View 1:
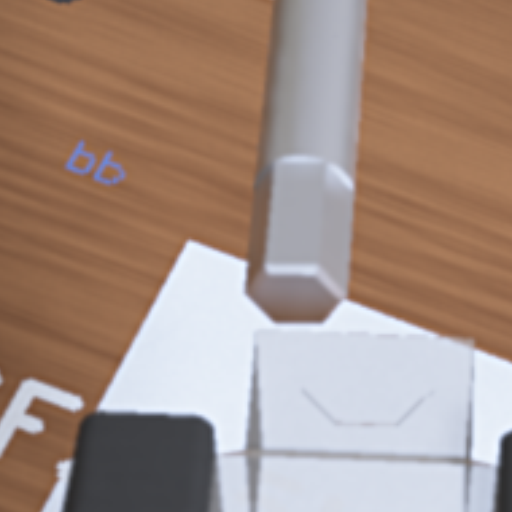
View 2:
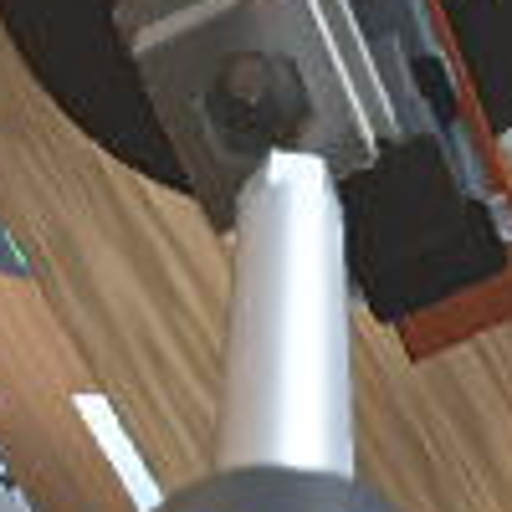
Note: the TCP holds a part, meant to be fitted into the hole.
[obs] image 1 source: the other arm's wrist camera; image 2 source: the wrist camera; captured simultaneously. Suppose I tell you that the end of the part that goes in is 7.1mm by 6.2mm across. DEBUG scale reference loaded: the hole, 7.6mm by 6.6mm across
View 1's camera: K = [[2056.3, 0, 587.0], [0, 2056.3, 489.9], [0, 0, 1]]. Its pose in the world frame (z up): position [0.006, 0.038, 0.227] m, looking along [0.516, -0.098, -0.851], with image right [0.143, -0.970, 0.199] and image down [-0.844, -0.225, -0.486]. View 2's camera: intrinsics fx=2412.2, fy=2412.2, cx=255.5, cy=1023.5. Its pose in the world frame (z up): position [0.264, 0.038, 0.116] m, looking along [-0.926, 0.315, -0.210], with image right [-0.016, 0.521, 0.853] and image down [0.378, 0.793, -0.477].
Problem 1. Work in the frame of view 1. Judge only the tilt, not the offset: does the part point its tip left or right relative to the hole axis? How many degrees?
0°

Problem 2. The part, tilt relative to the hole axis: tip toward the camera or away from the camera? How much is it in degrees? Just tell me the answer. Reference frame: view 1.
1° toward

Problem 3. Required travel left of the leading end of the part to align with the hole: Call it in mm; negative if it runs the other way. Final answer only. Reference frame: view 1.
-5.1

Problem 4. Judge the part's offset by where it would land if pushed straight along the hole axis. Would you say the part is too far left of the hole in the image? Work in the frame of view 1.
Yes

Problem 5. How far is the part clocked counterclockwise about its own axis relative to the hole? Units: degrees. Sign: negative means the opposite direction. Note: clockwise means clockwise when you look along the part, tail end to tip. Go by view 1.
-3
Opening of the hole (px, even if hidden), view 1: (365, 389)
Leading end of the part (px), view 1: (294, 299)
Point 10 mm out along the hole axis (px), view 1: (371, 274)
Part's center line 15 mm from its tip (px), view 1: (308, 140)
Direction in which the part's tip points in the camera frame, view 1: [0.02, 0.82, -0.57]
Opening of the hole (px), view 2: (255, 110)
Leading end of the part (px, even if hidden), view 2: (290, 198)
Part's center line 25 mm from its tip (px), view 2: (287, 297)
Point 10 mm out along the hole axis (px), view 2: (254, 140)
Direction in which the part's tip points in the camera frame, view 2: [0.02, -0.53, 0.85]
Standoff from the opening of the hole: 7.1 mm
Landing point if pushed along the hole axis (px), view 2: (289, 175)
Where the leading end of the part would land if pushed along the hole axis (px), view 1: (287, 382)

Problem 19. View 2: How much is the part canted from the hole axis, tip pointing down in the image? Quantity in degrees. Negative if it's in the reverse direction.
0

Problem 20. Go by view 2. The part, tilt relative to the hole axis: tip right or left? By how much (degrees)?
1° right
